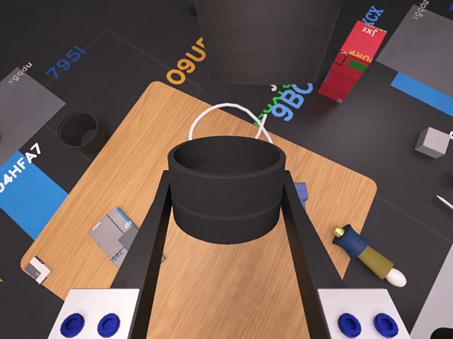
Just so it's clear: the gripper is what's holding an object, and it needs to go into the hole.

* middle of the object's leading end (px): (261, 80)
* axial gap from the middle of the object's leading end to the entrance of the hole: 25.3 mm
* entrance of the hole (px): (226, 151)
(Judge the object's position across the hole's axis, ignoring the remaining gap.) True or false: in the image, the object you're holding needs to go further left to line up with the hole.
True
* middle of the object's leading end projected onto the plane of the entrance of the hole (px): (257, 156)
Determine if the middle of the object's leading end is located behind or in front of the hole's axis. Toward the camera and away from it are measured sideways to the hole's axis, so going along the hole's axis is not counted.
in front
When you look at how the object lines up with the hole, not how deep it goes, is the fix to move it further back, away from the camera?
Yes
